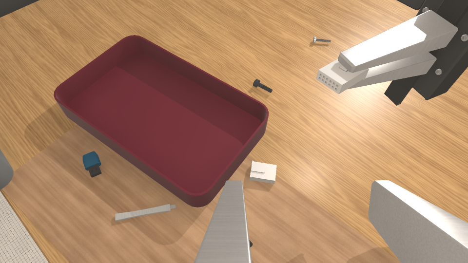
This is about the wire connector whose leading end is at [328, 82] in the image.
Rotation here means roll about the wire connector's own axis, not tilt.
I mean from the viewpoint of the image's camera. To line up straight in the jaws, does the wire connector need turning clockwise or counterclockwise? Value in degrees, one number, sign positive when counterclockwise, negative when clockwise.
-5
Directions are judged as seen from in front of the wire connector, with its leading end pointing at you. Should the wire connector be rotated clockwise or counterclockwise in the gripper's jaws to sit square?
Clockwise
